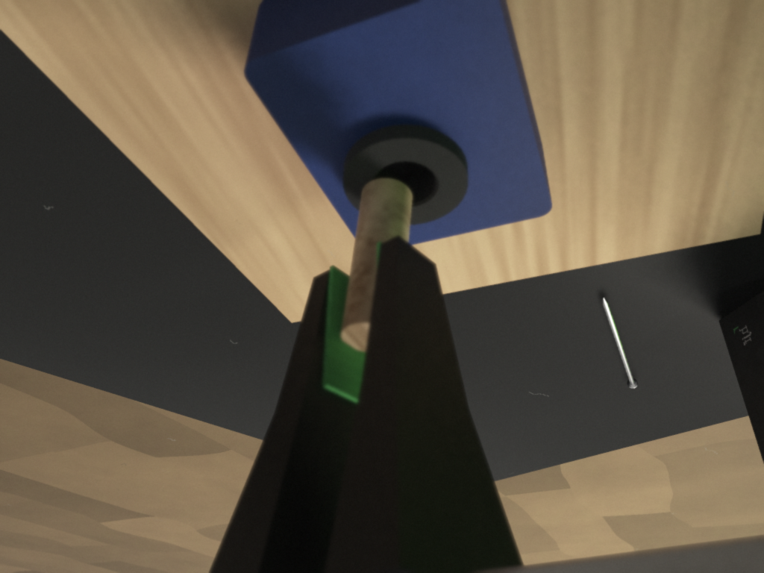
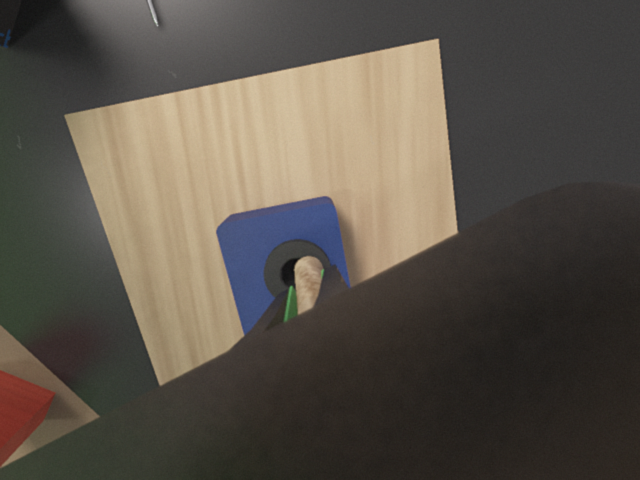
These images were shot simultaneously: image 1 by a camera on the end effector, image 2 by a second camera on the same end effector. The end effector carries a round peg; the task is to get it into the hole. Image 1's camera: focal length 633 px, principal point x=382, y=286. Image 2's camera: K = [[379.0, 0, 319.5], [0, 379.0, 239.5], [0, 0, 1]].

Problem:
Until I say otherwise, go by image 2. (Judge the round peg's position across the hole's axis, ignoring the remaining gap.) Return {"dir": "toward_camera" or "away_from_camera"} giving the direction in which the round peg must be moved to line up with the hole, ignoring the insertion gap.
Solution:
{"dir": "away_from_camera"}

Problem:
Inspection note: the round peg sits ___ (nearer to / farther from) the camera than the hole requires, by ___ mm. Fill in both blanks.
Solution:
Nearer to, 2.2 mm

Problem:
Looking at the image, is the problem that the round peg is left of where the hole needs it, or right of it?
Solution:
It's right of it.

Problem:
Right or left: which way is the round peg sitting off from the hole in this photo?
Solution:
right
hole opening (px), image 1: x=405, y=185
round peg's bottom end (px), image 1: x=387, y=196
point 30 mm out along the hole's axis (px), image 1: x=404, y=312
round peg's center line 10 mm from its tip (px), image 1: x=382, y=234
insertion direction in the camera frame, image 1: [0.03, -0.83, 0.56]
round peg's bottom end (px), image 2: x=308, y=269
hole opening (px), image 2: x=297, y=274
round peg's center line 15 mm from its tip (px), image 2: x=311, y=286
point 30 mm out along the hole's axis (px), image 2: x=295, y=310
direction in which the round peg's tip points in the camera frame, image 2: [-0.09, -0.28, 0.96]
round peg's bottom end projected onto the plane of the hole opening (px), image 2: x=308, y=269
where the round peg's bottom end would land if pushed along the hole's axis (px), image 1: x=387, y=194

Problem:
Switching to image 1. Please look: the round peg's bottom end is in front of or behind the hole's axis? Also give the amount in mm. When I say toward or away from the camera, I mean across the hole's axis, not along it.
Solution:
2.7 mm behind

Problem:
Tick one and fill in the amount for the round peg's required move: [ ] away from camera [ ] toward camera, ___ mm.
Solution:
Toward camera, 2.7 mm
